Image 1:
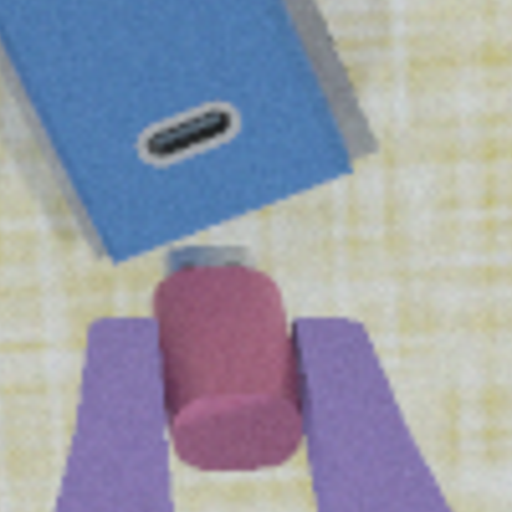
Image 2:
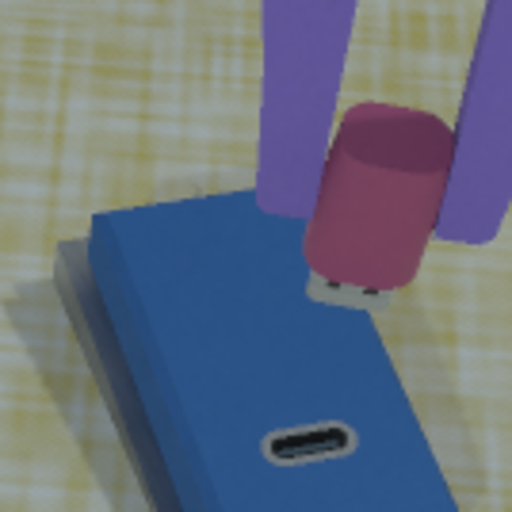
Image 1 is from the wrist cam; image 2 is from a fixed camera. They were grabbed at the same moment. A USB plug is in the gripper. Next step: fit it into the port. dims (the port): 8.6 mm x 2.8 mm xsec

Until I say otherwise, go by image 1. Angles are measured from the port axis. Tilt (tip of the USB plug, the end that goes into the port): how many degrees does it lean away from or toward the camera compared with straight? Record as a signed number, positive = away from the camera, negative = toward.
-4°
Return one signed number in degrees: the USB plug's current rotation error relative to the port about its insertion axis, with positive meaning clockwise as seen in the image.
24
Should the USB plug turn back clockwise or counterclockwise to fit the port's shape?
counterclockwise
